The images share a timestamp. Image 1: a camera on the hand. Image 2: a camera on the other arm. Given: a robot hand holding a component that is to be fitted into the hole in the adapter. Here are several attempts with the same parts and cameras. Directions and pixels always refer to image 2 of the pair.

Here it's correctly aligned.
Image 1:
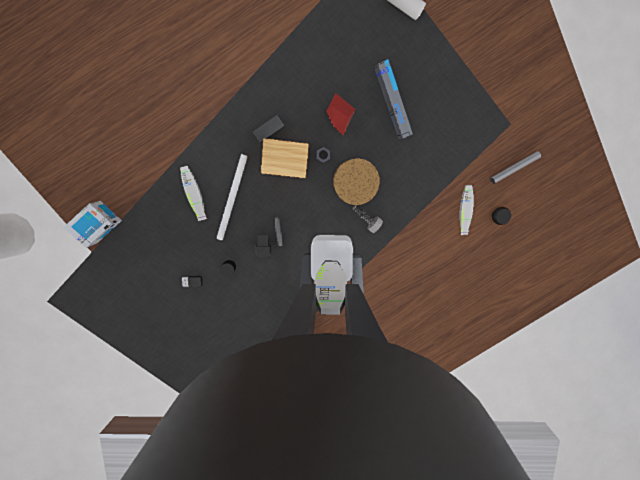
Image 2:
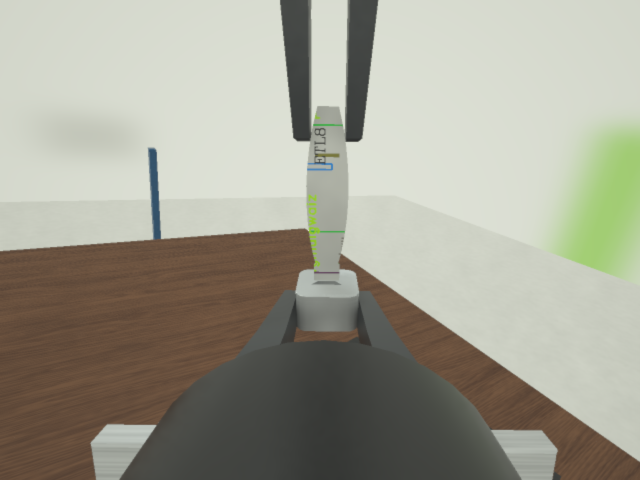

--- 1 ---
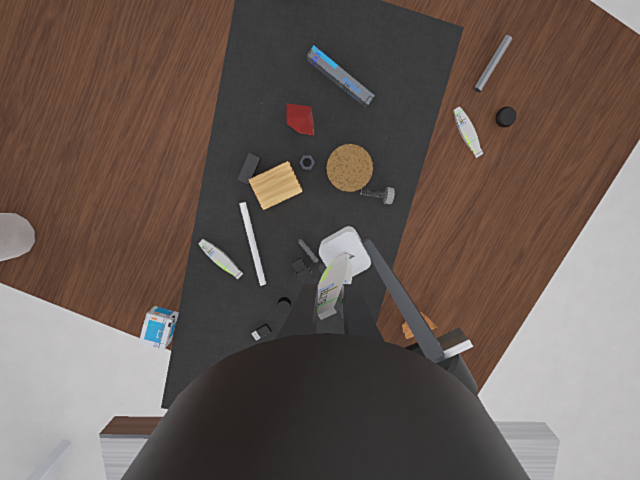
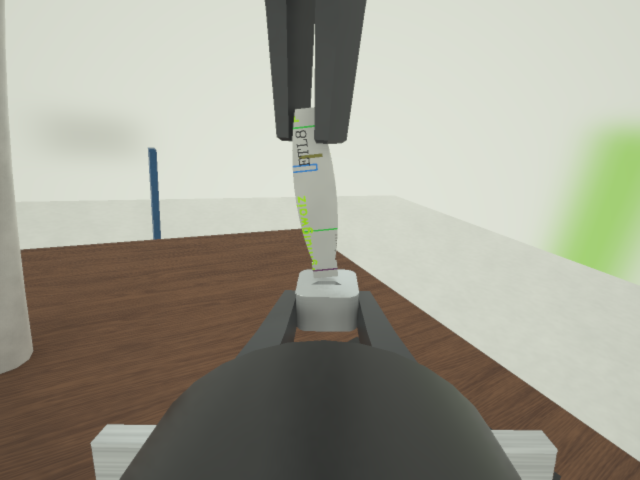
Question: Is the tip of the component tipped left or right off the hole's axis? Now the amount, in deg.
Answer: Right, 7 degrees

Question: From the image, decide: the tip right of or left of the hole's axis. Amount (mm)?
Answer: Left, 0.3 mm

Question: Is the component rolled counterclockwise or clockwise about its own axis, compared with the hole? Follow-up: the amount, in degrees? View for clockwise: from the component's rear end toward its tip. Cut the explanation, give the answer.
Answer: 0 degrees

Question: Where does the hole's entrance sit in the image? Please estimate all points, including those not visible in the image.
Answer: (326, 282)

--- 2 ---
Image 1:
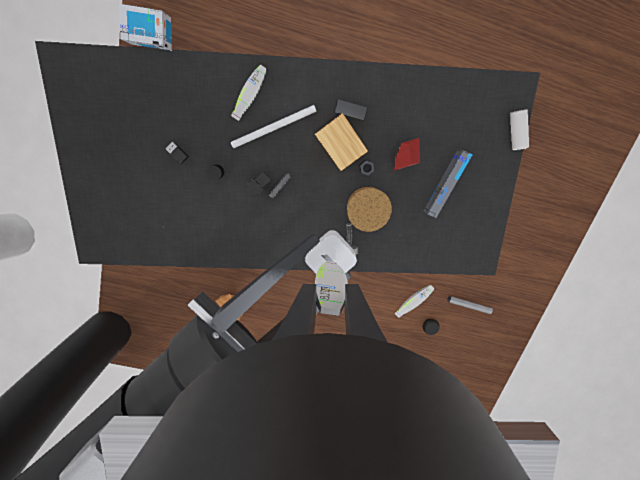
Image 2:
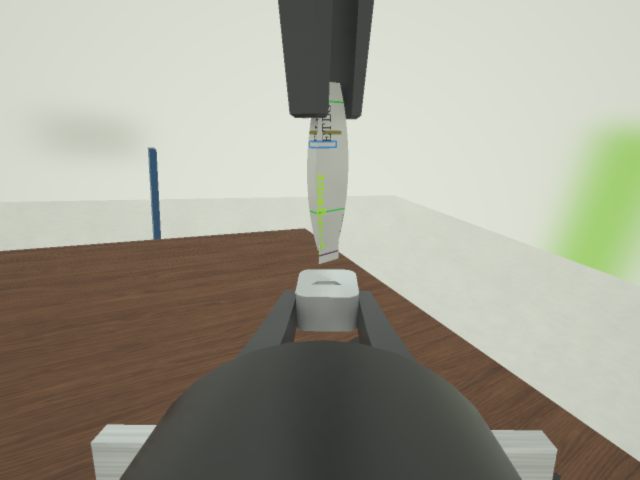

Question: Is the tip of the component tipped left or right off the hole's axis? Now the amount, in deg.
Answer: 0 degrees

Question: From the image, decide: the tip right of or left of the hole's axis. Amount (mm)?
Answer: Right, 0.1 mm

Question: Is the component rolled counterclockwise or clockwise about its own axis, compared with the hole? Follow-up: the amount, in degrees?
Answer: Counterclockwise, 39 degrees

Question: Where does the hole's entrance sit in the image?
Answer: (326, 282)

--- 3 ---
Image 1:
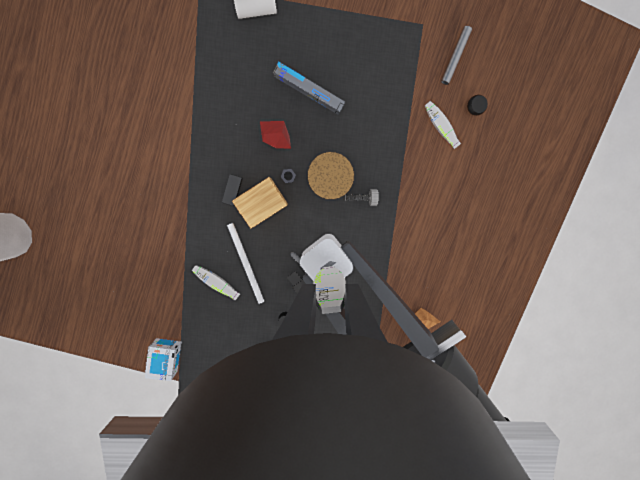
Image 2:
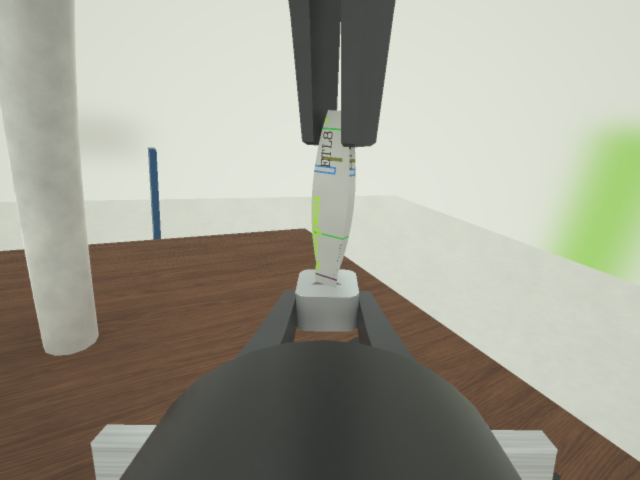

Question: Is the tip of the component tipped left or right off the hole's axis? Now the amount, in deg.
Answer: Left, 3 degrees

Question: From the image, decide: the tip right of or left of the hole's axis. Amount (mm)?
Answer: Right, 0.1 mm

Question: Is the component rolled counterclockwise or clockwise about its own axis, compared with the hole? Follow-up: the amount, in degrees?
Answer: Clockwise, 31 degrees

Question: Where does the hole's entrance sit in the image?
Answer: (326, 282)

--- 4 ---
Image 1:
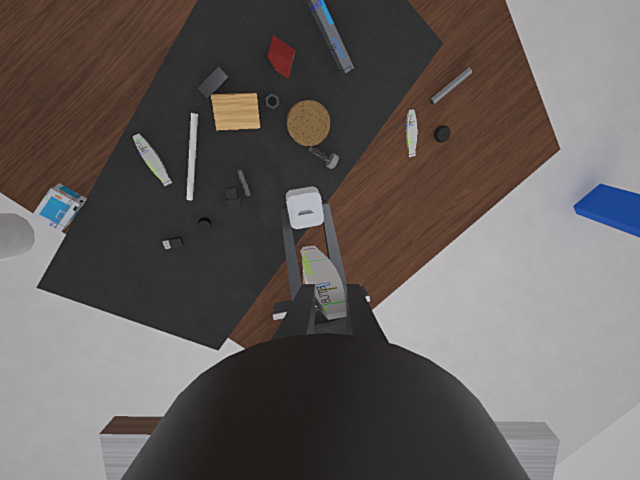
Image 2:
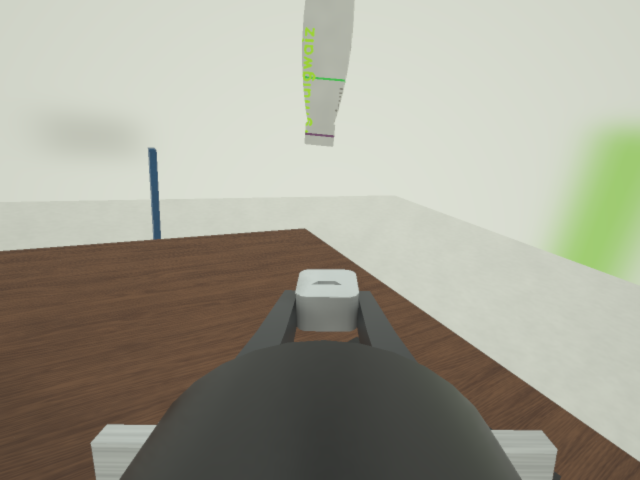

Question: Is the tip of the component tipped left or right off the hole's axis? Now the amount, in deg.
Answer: Left, 5 degrees

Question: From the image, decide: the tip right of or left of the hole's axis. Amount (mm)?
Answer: Left, 3.7 mm

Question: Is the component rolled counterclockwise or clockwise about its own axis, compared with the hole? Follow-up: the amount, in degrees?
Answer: Clockwise, 5 degrees

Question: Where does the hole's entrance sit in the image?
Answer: (326, 282)

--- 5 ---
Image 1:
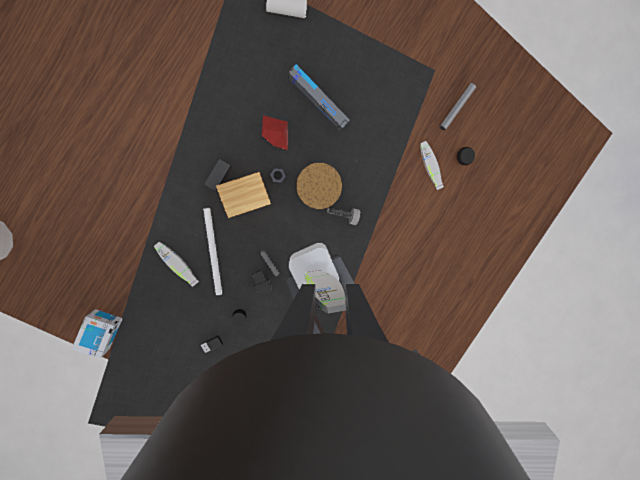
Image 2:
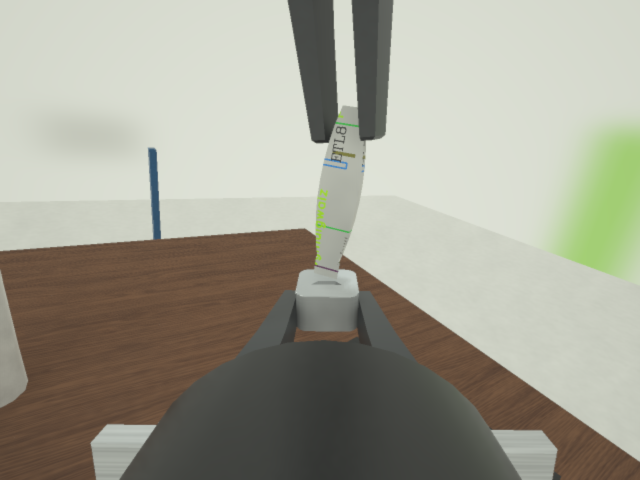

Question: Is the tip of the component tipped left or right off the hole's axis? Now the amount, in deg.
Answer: Left, 8 degrees

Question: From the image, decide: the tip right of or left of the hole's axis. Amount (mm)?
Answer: Left, 0.3 mm

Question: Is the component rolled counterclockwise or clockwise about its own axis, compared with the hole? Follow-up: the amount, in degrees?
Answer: Clockwise, 18 degrees

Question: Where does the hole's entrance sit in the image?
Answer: (326, 282)
